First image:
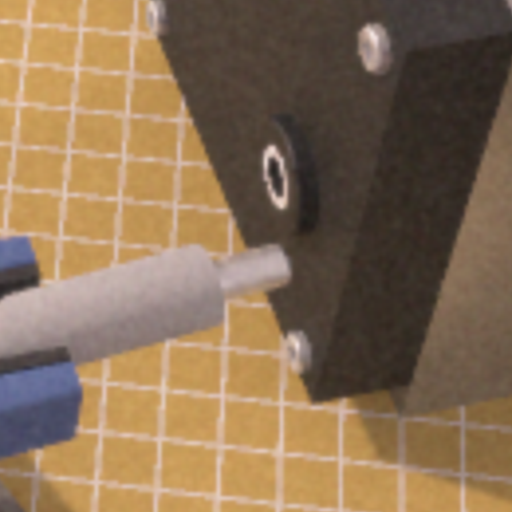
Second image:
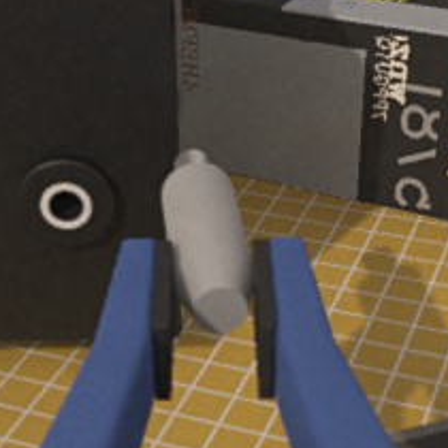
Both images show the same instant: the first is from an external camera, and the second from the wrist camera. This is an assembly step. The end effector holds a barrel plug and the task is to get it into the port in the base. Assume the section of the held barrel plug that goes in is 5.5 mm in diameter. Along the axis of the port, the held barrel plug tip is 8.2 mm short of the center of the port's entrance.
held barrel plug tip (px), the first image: [285, 262]
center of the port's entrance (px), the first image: [276, 177]
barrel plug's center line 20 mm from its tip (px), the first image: [140, 303]
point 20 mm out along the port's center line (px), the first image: [136, 203]
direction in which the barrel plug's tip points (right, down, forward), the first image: [0.95, -0.25, 0.17]
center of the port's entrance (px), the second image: [66, 206]
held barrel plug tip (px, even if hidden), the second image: [191, 163]
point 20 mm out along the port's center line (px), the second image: [53, 266]
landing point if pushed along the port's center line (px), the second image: [192, 141]
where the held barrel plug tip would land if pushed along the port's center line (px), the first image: [346, 250]
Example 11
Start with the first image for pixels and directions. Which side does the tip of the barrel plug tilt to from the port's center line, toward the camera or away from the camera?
away
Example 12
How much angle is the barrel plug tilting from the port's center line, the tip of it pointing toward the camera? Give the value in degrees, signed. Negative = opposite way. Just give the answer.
-3
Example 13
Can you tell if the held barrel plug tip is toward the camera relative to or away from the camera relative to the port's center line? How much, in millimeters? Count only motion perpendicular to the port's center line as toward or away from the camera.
toward, 22 mm
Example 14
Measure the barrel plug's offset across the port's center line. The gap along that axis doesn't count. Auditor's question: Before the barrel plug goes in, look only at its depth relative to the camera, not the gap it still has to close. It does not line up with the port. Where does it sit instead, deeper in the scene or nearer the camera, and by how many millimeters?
Nearer the camera, 22 mm
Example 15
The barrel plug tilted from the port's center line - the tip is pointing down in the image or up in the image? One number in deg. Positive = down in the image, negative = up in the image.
-4
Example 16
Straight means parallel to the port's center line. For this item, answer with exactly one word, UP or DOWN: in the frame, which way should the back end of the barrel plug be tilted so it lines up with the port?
UP
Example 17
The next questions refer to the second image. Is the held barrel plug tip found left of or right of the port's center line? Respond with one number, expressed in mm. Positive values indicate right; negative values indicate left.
+20
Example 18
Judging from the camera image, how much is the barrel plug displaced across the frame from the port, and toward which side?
20 mm toward the right
